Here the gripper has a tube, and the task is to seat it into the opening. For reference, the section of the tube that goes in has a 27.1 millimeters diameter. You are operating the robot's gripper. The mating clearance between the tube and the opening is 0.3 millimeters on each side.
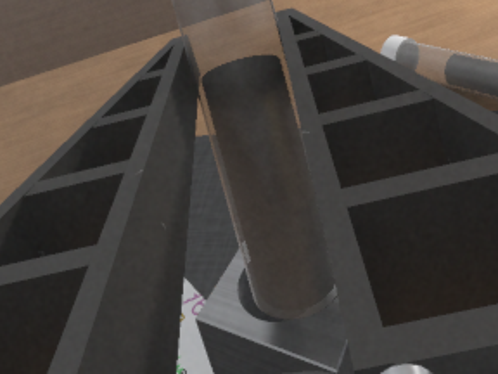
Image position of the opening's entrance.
(279, 281)
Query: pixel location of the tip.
(298, 285)
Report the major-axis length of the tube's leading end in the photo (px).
84 px
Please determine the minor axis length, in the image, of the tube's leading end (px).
58 px
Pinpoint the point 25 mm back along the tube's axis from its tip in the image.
(277, 205)
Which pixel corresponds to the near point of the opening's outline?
(289, 319)
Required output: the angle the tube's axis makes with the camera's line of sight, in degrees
54°
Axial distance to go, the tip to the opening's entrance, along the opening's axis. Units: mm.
9.2 mm
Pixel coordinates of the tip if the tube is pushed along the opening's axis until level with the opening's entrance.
(305, 310)
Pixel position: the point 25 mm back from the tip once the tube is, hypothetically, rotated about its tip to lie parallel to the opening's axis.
(279, 215)
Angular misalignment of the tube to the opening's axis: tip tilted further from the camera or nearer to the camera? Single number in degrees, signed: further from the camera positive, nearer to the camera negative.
-11
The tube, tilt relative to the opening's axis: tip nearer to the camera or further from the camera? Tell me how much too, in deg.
Nearer, 11°
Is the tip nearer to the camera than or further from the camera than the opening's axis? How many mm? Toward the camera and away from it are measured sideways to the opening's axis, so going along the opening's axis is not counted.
Nearer, 12.4 mm
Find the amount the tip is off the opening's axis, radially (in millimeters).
13.5 mm
